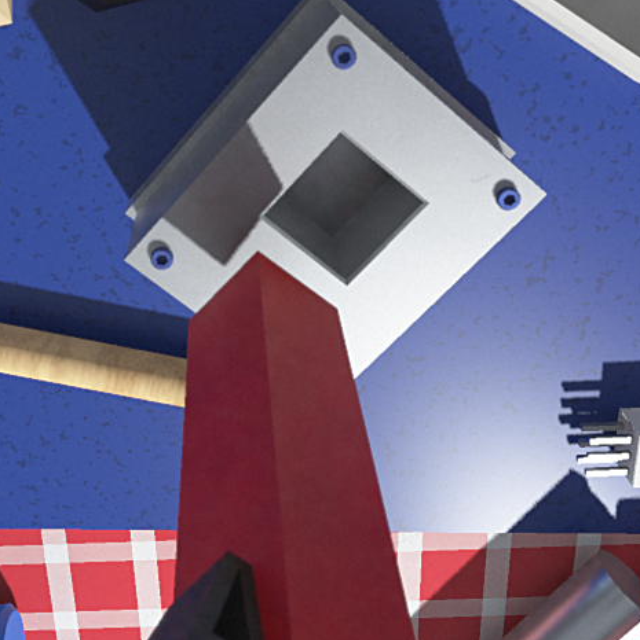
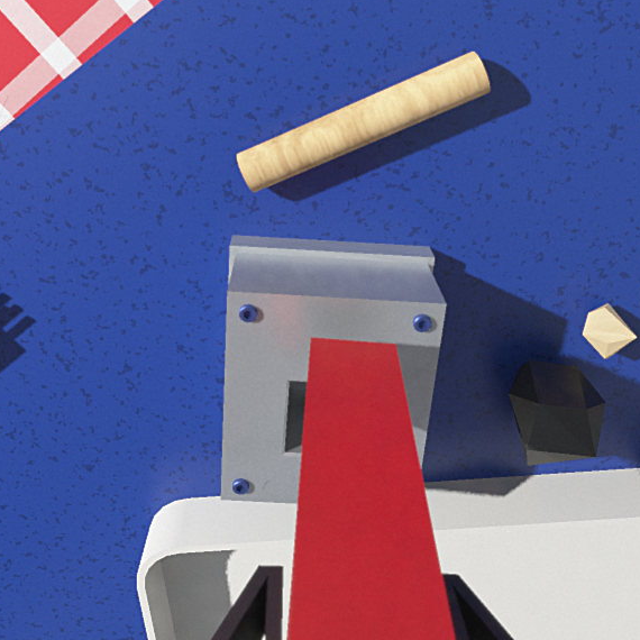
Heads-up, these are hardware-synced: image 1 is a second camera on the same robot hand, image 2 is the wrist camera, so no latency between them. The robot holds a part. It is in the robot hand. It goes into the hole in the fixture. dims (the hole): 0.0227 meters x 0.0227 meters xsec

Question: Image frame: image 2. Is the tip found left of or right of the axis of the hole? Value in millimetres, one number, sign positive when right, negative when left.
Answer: 6.3
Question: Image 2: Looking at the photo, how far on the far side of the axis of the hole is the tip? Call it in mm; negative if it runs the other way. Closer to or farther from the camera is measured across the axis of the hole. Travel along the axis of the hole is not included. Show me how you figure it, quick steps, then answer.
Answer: Image 2: tip at (349, 376), hole at (328, 421)
Image 1: tip at (262, 310), hole at (343, 210)
Let g be the gap along the axis, d the offset away from image 2's camera, and s the offset to the right in image 2
s ≈ 6.3 mm
In image 2 it looks -9.9 mm out along the axis: 0.6 g + 0.8 d - 0.02 s = -9.9
In image 1 it looks 12.6 mm out along the axis: 0.41 g - 0.56 d - 0.72 s = 12.6
Solving: g = 12.4 mm, d = -21.5 mm
Answer: -21.5
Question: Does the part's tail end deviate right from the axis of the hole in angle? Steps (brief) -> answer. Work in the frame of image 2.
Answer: Tip at (349, 376)
50 mm back along its center line: (356, 527)
If it were straight, that would be at (372, 545)
The difference has a component of 14.4 px left
At about 6.04 px/mm, that's 14.4 / 6.04 = 2.4 mm
Its tail end leans asin(2.4 / 50) = 3° that way, so its tip points right
Answer: no
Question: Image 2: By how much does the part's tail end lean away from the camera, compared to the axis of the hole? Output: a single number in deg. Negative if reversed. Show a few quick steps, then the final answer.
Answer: If it were straight, the part would be seen about 33° from end-on
It's seen about 29° from end-on
Its tail end leans 33 - 29 = 4° toward the camera, so its tip points away from the camera
Answer: -4
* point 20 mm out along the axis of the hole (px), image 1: (360, 253)
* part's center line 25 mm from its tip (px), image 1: (270, 399)
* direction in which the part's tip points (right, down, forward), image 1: [0.00, -0.41, 0.91]
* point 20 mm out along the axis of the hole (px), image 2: (332, 473)
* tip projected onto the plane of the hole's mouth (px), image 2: (345, 348)
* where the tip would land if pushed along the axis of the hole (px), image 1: (259, 279)
